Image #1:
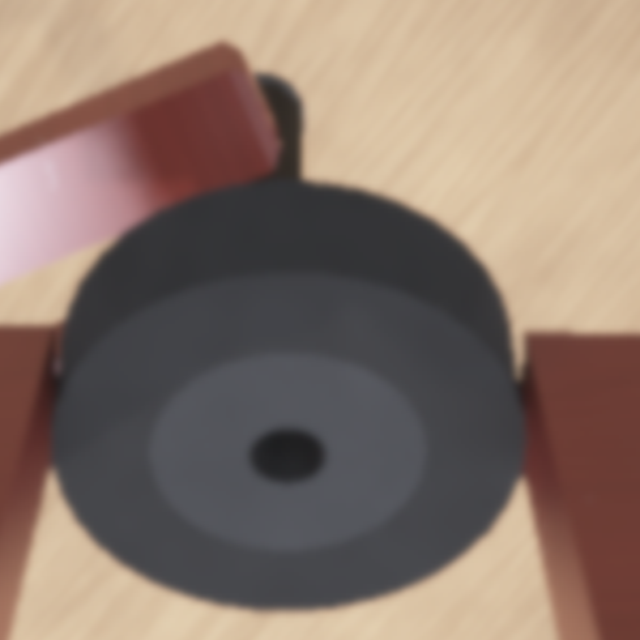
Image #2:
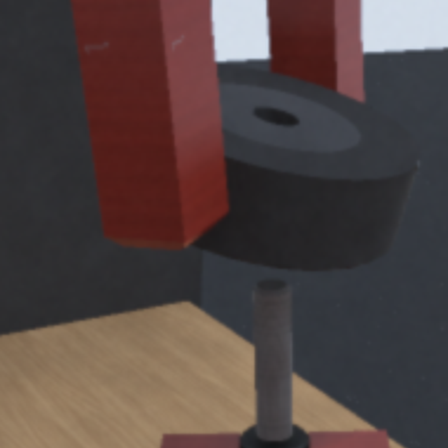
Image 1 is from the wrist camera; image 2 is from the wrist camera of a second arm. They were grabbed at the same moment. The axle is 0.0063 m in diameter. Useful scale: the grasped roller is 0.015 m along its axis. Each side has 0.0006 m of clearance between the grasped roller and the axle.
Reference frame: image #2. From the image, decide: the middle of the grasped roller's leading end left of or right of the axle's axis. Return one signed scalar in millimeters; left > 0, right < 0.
+2.4
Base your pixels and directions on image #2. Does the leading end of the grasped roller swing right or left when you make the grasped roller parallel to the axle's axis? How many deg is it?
Right, 14 deg
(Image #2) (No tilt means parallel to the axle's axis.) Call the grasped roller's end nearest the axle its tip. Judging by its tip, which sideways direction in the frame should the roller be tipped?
Right
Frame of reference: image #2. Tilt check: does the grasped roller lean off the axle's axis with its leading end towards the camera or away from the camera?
Away
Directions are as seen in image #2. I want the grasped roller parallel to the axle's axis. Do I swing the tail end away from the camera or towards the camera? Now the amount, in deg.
Away, 4 deg
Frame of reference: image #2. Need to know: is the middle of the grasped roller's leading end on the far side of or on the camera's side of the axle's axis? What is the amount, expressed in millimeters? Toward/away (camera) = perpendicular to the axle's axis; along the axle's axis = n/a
Far side, 5.7 mm
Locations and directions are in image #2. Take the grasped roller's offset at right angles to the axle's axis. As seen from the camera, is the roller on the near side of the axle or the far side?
far
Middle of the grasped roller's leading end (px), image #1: [286, 355]
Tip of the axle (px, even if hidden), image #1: [247, 342]
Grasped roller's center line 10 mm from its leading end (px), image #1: [287, 422]
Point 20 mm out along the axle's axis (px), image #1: [242, 433]
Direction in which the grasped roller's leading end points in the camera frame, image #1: [0.01, -0.68, 0.74]
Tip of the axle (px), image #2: [271, 284]
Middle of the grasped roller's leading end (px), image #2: [255, 204]
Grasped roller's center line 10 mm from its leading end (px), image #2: [269, 145]
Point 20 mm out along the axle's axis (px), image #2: [269, 161]
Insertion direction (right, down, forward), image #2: [0.02, 0.87, 0.50]
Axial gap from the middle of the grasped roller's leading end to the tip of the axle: 11.5 mm
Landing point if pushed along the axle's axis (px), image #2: [256, 272]
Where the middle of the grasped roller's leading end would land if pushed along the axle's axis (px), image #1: [286, 306]
